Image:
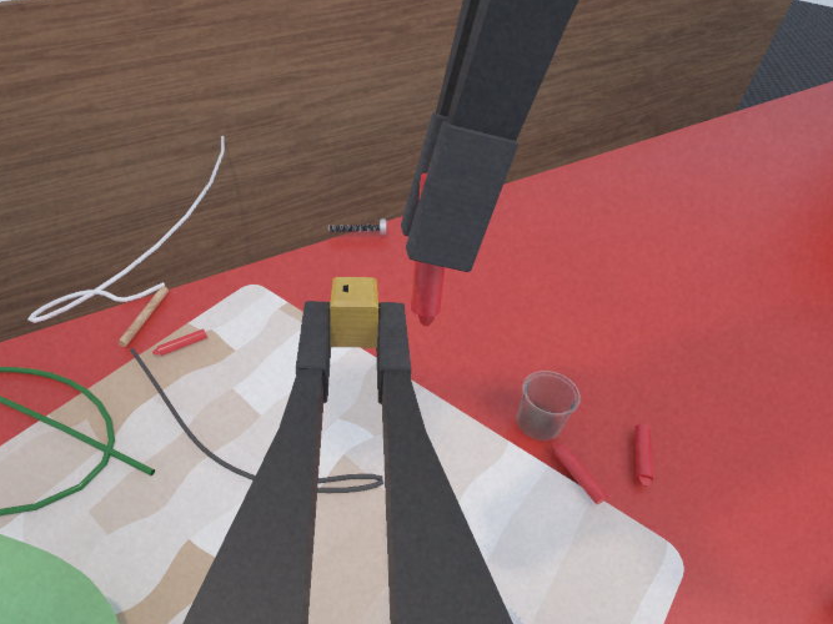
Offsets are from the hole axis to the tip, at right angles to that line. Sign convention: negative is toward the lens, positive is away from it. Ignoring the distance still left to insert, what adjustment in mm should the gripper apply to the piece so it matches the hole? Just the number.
22.1
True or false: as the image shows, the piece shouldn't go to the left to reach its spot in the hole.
False
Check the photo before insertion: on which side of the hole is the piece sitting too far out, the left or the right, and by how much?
The right, 24.0 mm
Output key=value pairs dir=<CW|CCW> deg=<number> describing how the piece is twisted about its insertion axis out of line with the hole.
dir=CCW deg=31
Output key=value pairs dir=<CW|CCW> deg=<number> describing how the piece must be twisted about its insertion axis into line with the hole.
dir=CW deg=31
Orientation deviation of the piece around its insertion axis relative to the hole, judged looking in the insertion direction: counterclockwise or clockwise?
counterclockwise
